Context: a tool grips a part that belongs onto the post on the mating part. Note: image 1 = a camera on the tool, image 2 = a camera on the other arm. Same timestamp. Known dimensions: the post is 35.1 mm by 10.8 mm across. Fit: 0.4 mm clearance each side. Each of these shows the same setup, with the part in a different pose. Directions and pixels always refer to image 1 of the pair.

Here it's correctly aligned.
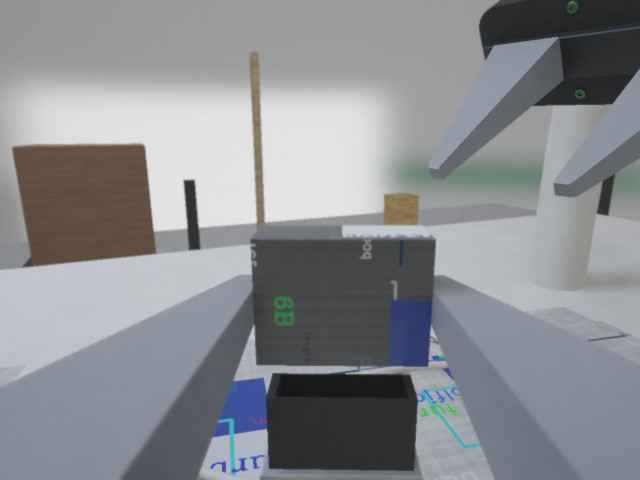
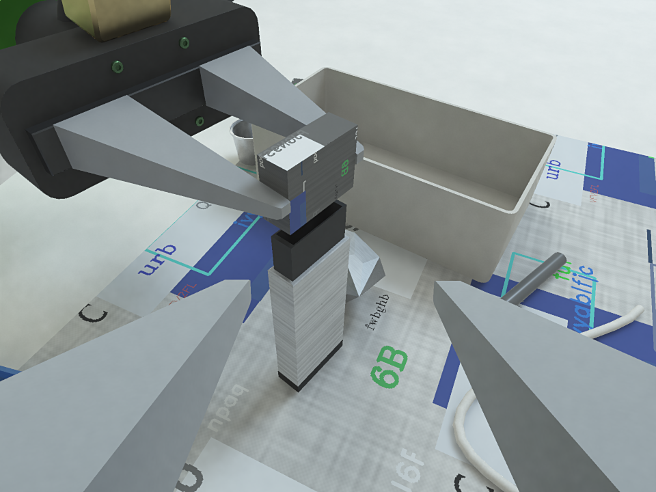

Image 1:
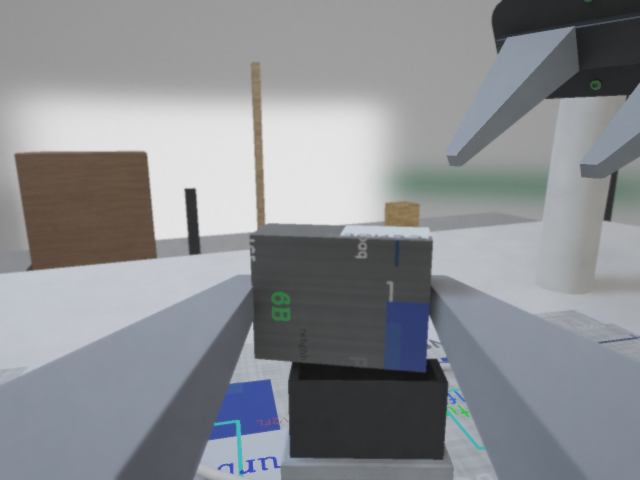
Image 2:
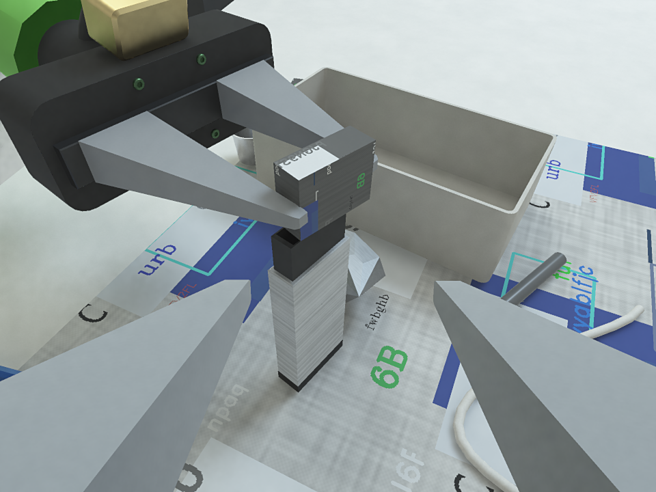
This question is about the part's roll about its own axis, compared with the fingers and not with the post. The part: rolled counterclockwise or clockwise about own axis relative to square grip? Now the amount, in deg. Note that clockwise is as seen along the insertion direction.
7.8 degrees clockwise

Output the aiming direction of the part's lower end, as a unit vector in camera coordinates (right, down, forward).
[0.00, 0.97, 0.23]

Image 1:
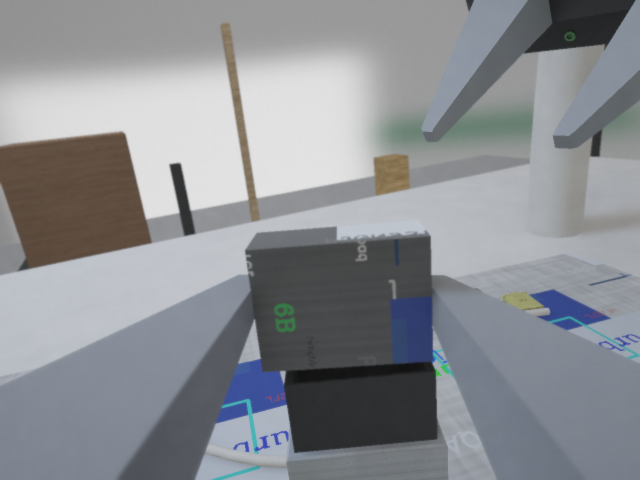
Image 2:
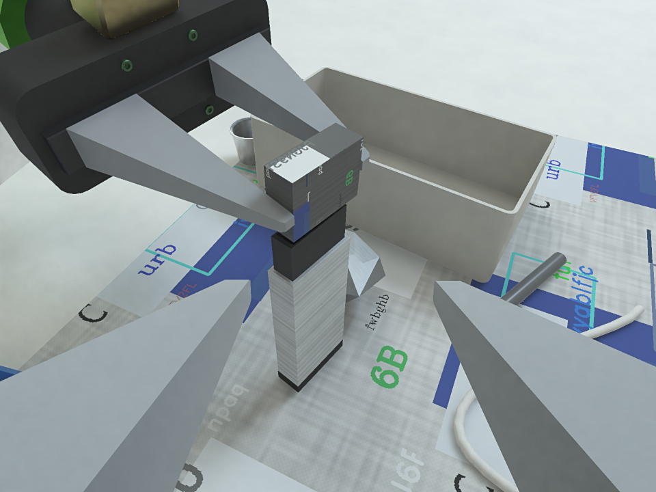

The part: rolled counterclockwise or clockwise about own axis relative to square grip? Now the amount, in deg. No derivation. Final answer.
0.0 degrees

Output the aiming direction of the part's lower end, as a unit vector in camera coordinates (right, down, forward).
[0.08, 0.96, 0.28]

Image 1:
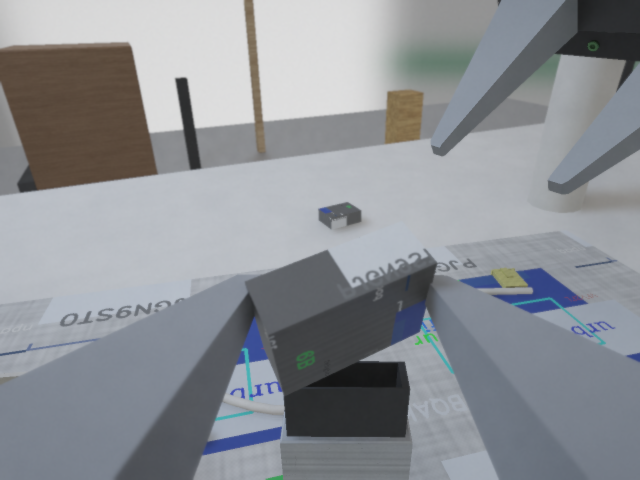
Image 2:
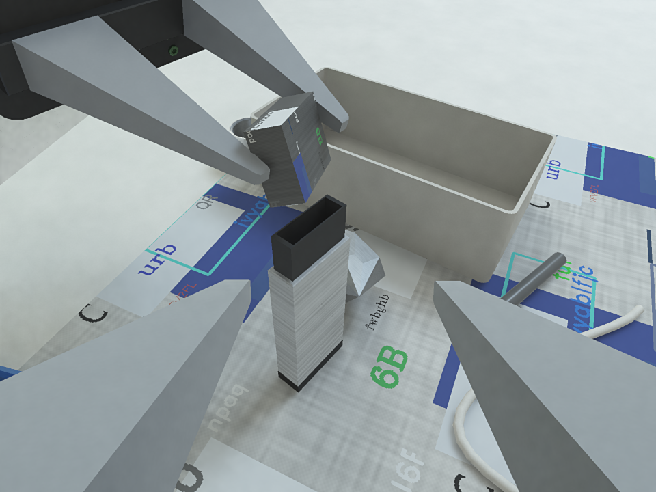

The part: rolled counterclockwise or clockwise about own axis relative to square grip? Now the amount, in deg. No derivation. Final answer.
26.7 degrees counterclockwise

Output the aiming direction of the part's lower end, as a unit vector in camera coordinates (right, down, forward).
[0.03, 0.66, 0.75]

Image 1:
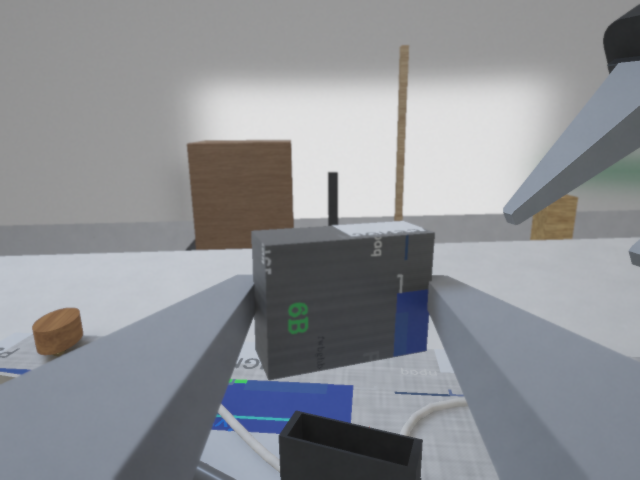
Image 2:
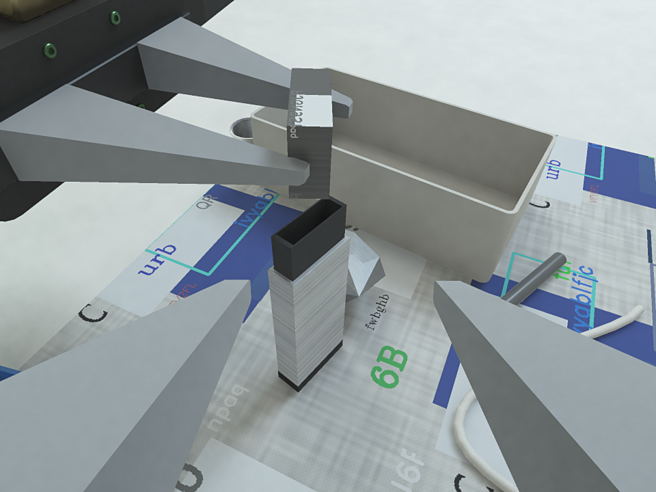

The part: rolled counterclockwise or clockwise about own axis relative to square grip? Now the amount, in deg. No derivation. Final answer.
21.5 degrees counterclockwise

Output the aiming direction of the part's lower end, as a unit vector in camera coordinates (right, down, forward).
[-0.01, 0.97, 0.24]

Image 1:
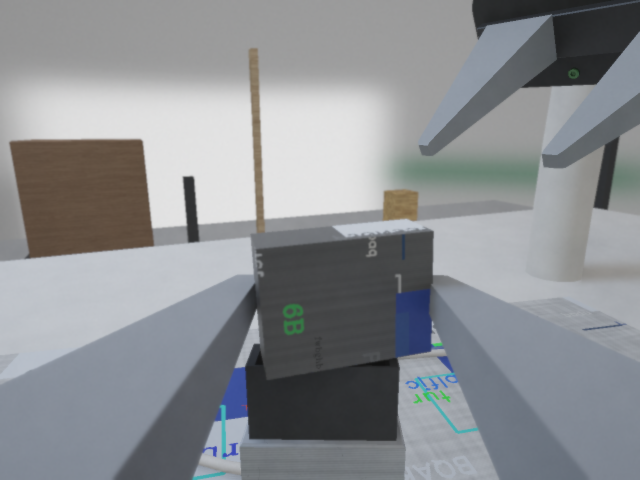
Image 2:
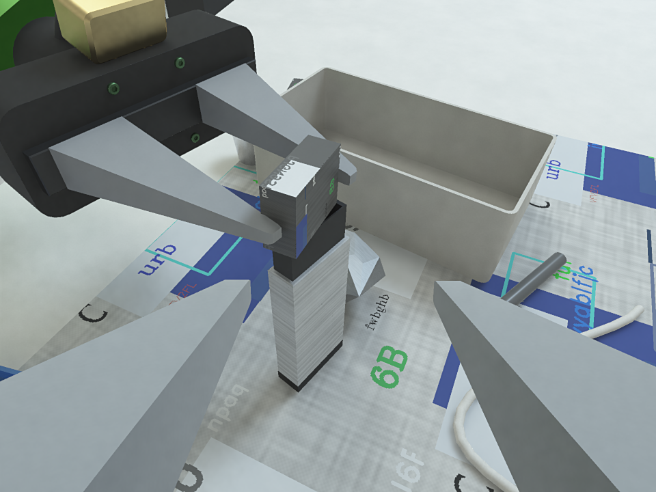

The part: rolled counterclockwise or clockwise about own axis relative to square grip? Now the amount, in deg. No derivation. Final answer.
15.4 degrees counterclockwise

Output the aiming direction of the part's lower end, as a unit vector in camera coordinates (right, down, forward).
[0.04, 0.97, 0.25]
